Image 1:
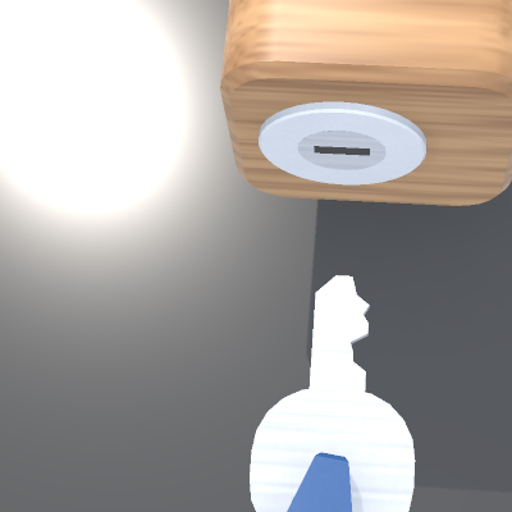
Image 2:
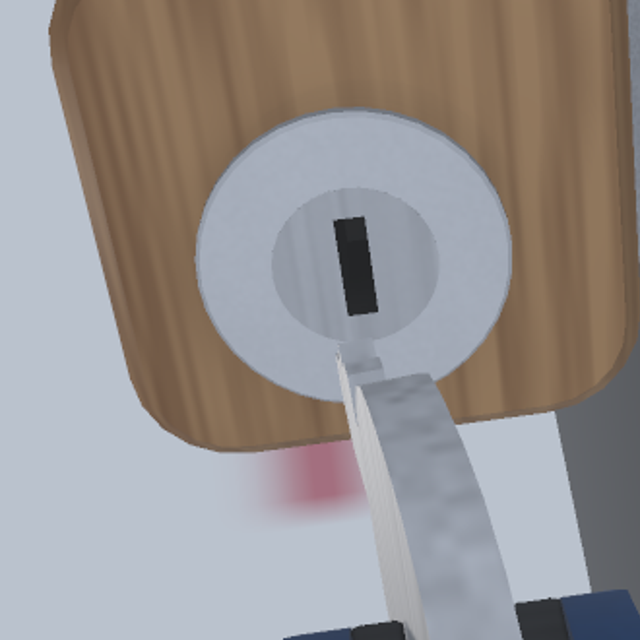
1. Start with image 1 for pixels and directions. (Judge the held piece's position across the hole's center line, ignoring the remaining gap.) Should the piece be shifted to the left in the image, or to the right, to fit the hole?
It should be shifted to the left.
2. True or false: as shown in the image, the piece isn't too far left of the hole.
True
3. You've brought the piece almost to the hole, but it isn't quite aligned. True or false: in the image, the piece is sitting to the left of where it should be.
False
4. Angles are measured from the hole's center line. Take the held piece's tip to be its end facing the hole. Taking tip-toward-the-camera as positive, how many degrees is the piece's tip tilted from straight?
8 degrees
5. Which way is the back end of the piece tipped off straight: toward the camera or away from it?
The back end is tipped away from the camera.
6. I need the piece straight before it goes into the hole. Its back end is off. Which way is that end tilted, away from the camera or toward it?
Away from the camera.
